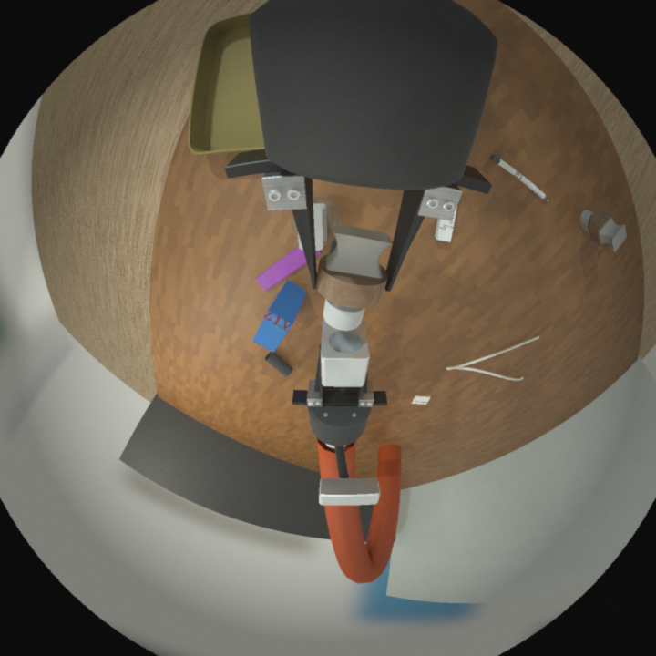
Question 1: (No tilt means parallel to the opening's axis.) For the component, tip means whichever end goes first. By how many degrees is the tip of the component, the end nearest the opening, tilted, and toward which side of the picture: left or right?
8° to the left
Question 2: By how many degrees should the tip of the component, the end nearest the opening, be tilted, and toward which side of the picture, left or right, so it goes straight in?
8° to the right
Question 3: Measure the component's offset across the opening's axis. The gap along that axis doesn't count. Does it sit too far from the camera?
No.
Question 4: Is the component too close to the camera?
Yes.
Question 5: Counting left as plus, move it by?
-4.5 mm
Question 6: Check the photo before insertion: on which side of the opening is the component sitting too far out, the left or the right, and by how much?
The left, 4.5 mm
